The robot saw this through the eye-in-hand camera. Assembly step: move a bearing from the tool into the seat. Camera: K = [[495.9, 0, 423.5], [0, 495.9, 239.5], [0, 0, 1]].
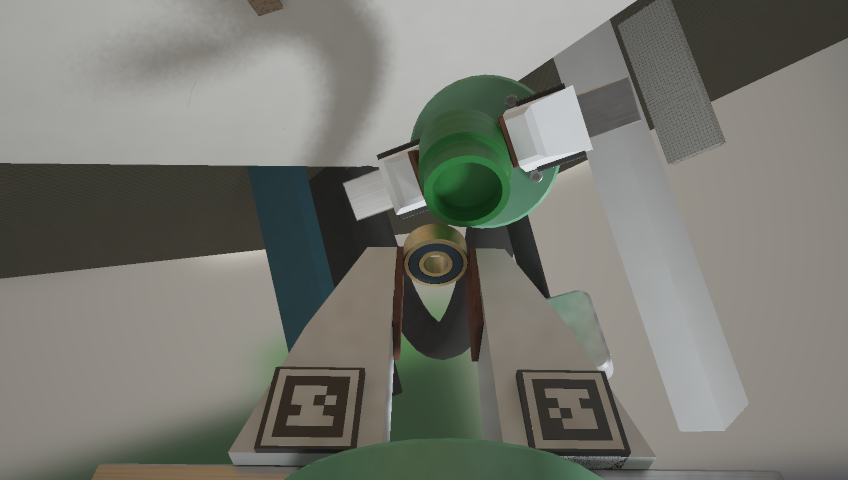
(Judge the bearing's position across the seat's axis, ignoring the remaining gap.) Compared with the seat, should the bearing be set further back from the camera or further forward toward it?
Further forward
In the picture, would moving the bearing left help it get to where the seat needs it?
No
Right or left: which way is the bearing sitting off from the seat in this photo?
left
